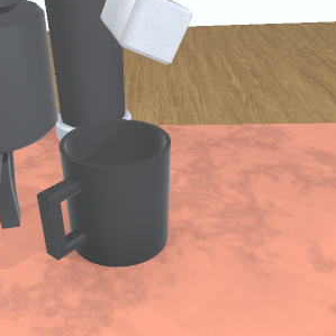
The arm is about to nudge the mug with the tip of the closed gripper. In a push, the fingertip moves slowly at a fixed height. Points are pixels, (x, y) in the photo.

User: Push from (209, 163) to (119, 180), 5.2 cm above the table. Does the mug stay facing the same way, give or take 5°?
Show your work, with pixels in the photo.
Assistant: In the photo, it goes mostly left.
The center of mass is at (112, 201). Projected to the push's height, it's at (111, 182).
The push's line passes through the center of mass.
Pushing left, through the center of mass, slides it with almost no turn.
Answer: Yes.
